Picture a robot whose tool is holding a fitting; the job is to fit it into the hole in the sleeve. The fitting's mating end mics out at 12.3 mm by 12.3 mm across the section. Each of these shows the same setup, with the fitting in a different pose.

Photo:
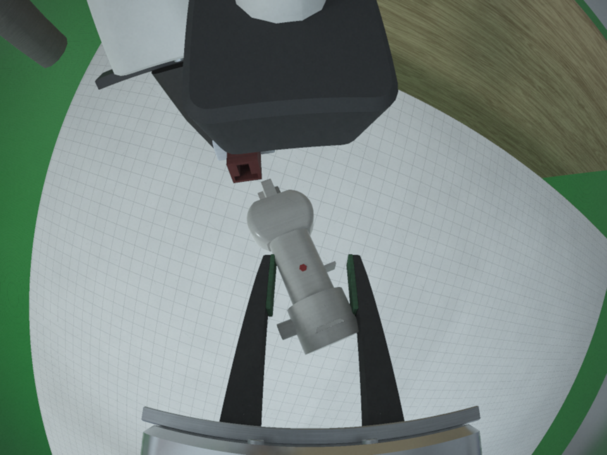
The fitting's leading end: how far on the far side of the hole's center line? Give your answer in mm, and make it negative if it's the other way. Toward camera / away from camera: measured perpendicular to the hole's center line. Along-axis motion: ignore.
6.2

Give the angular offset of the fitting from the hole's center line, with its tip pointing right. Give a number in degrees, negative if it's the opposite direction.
-15

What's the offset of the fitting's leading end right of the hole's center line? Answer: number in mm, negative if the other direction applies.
11.9

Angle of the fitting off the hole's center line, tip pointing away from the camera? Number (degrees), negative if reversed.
2

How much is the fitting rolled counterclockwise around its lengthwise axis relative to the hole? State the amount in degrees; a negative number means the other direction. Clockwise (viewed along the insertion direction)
0

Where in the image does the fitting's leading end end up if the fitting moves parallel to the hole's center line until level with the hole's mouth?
(266, 178)

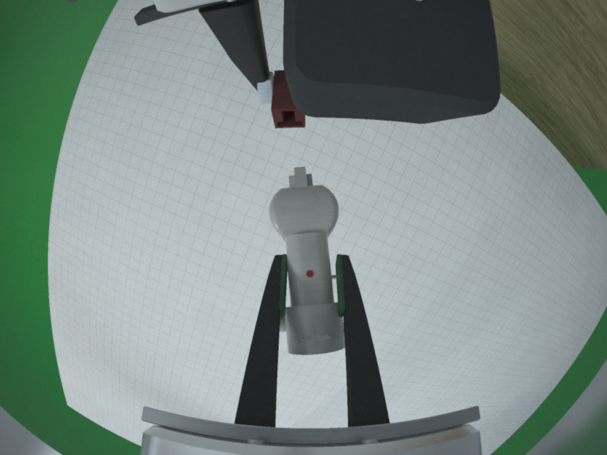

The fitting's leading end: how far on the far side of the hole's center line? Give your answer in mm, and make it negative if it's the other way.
12.1

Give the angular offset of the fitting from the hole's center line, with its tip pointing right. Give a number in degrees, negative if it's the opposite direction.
-5

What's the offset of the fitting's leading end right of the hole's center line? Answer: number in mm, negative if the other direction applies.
6.4

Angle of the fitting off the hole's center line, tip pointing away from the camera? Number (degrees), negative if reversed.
1

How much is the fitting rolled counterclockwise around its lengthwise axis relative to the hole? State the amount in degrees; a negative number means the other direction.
-2

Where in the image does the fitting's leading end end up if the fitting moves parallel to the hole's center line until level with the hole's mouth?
(300, 131)

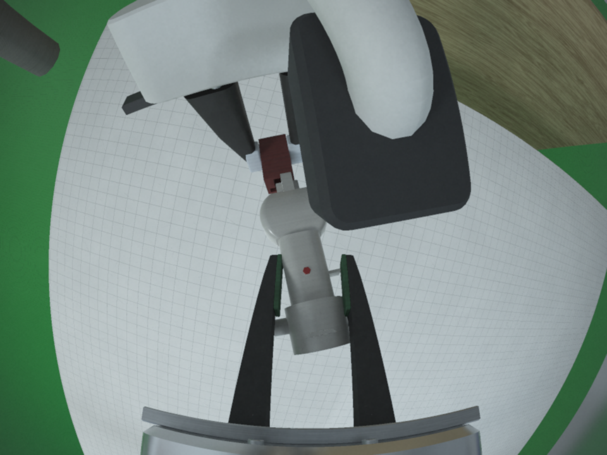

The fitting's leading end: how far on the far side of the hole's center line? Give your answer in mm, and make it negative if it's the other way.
-8.6

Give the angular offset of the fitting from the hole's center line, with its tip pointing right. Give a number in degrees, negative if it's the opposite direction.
-1

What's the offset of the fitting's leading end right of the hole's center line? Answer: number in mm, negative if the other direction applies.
3.7

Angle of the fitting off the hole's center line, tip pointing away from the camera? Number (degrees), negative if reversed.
0

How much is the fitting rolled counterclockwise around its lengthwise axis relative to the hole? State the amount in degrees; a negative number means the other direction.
-2

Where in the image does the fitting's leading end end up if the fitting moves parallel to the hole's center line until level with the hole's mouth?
(285, 175)

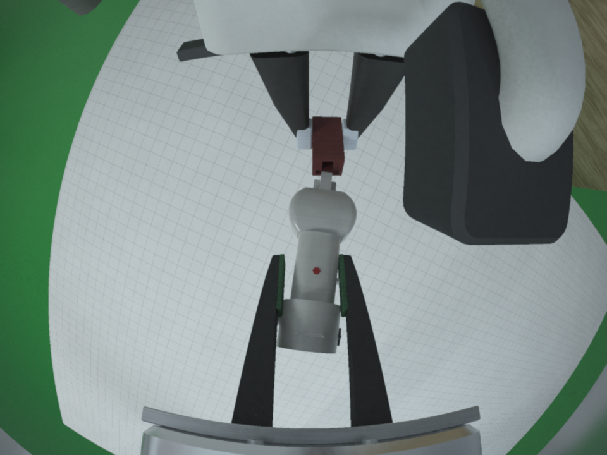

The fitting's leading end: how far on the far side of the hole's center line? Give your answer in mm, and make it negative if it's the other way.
2.5

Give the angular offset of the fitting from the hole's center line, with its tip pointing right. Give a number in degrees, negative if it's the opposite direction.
6

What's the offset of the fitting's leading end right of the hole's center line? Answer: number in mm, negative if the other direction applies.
-1.3

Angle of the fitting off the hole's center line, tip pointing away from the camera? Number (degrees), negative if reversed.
4

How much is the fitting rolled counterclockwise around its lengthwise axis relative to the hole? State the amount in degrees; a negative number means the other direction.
-2

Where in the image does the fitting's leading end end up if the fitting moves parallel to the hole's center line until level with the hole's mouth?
(325, 170)

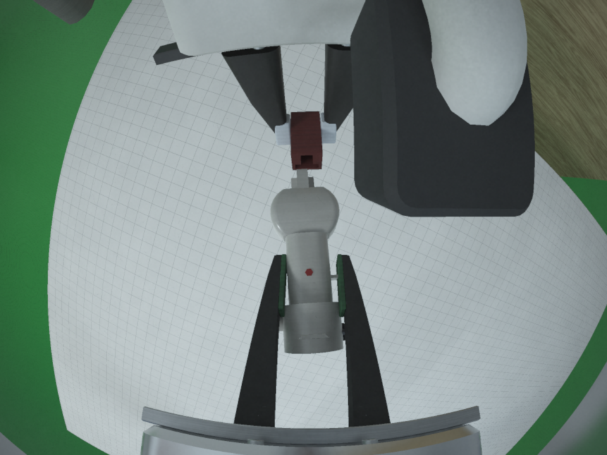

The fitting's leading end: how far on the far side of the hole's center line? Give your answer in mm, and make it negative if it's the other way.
0.6

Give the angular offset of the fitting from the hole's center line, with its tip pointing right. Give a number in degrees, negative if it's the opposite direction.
-2

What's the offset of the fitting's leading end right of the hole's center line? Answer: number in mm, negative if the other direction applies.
-2.8

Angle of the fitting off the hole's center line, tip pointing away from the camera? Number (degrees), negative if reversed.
0

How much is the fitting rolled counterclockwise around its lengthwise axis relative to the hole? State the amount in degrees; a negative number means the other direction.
-1

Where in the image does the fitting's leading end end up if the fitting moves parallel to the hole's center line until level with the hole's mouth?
(301, 162)

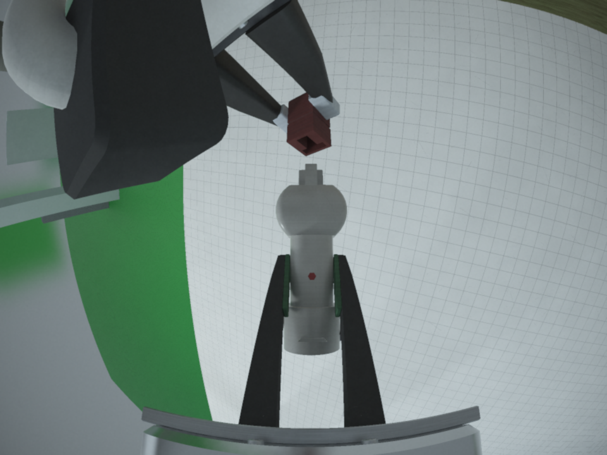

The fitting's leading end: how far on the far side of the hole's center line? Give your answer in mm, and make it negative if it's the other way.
3.1

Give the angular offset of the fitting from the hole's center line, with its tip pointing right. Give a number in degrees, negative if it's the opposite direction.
0

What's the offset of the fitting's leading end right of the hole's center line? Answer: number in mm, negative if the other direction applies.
0.8

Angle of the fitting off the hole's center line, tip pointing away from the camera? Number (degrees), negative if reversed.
-10

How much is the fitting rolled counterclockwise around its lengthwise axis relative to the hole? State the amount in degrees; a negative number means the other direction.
-36

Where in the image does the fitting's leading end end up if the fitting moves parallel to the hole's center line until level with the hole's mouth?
(310, 147)

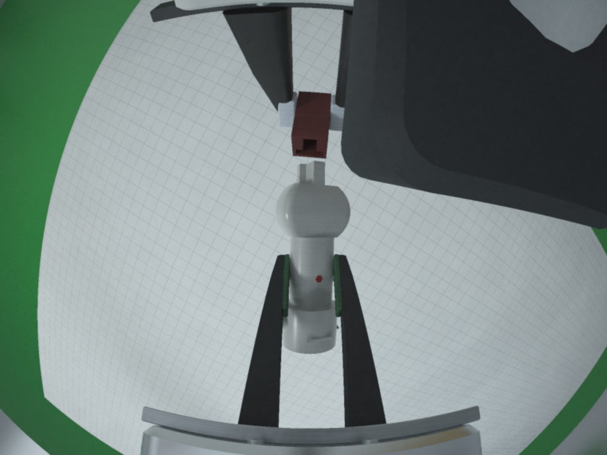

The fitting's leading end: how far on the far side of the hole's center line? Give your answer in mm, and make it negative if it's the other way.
5.2

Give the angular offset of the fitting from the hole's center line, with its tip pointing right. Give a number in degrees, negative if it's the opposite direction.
-5

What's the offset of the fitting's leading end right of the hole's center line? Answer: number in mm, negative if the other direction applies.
3.0

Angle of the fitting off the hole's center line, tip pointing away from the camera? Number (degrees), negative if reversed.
-20

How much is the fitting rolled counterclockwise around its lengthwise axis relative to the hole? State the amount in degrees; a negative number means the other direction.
-25

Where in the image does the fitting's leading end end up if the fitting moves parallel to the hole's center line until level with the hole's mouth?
(315, 154)

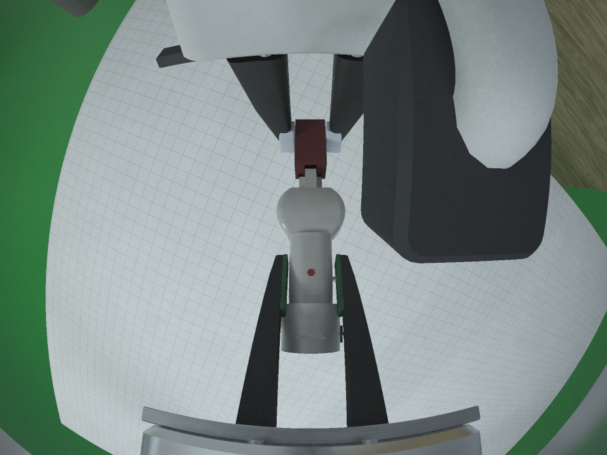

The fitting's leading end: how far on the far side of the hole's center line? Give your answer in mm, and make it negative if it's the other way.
0.0

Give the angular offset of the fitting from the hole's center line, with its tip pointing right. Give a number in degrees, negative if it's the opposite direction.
0

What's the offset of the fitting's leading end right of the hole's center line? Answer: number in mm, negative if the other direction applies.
0.0

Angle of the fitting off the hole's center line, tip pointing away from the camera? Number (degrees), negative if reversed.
0

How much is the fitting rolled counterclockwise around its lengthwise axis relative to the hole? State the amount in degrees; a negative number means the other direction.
0

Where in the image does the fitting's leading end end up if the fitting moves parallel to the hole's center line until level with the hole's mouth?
(310, 171)
